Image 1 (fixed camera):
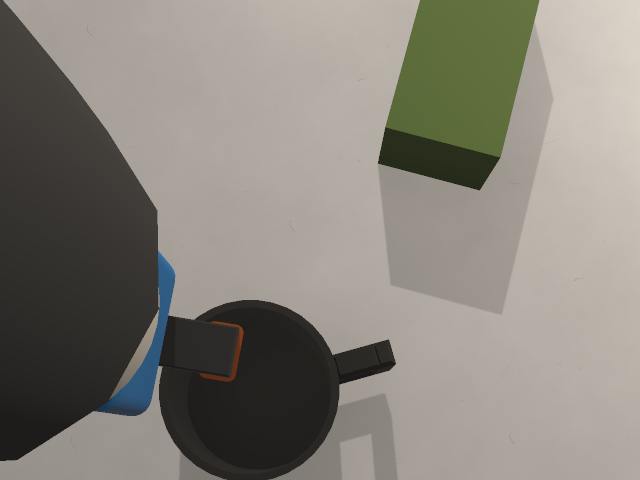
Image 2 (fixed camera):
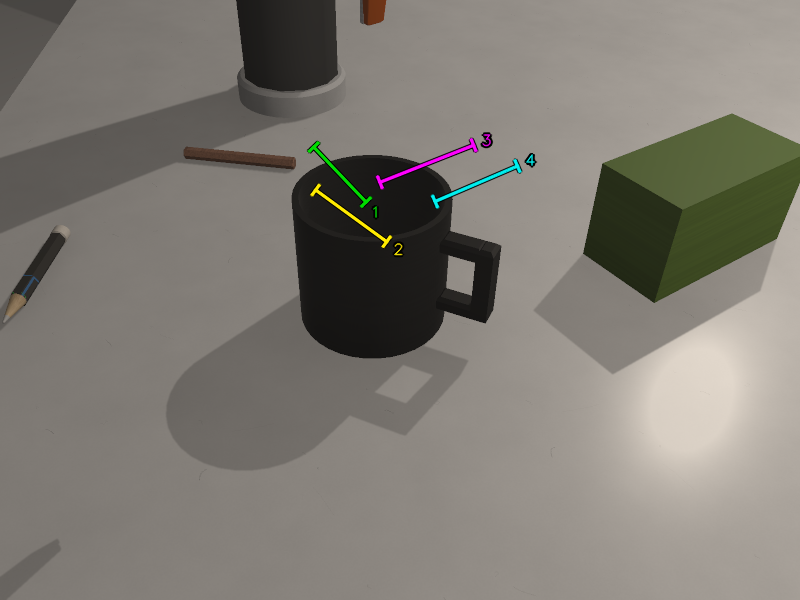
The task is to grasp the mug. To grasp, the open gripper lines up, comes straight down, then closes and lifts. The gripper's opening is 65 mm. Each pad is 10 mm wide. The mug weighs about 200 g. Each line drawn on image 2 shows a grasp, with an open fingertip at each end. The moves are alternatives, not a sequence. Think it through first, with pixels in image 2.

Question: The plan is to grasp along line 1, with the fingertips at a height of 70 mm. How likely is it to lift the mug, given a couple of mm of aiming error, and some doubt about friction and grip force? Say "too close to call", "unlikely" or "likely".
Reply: Open fingertips: [313, 147] and [366, 202]
Way in: clear.
The fingers overlap it by 6 mm from their tips.
Width at the pads: 3 mm
Once gripped, the pads press on it head-on.
Weight: about 200 g
Center of mass: [382, 267], 44 mm horizontally from the middle of where it's gripped
The pads can hold that.
Answer: likely

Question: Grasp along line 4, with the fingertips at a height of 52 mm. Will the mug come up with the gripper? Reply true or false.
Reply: Open fingertips: [435, 201] and [517, 166]
Way in: a finger hits the mug at [434, 170].
Answer: false

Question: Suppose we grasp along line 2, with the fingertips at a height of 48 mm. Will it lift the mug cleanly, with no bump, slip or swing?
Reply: Open fingertips: [315, 190] and [386, 241]
Way in: clear.
The fingers overlap it by 27 mm from their tips.
Width at the pads: 3 mm
Once gripped, the pads press on it head-on.
Weight: about 200 g
Center of mass: [382, 267], 44 mm horizontally from the middle of where it's gripped
The pads can hold that.
Answer: Yes.
